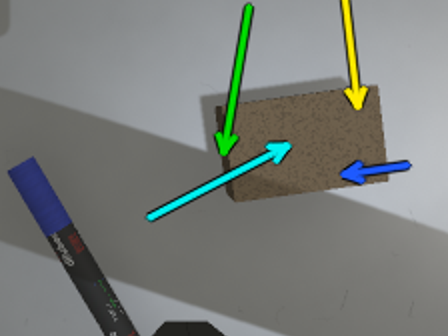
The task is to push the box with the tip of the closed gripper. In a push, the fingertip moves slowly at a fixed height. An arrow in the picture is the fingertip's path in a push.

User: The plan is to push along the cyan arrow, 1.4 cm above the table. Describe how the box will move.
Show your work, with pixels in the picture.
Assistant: The push goes from (150, 217) to (286, 146).
In the picture, it goes mostly right.
The center of mass is at (297, 142).
The push's line passes through the center of mass.
Pushing right, through the center of mass, slides it with almost no turn.
Answer: It slides along with almost no turn.
